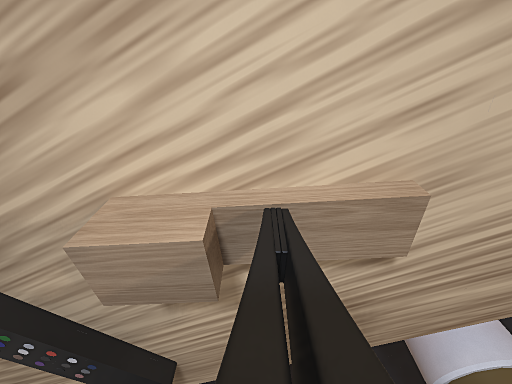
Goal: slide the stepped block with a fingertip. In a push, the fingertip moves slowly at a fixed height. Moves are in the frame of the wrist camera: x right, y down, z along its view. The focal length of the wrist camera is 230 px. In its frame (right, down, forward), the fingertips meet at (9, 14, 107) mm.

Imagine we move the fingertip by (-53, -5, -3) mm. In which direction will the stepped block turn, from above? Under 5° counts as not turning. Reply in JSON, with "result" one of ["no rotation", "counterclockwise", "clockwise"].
{"result": "counterclockwise"}

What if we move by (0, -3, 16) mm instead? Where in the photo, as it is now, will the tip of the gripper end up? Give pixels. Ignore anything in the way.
(272, 212)
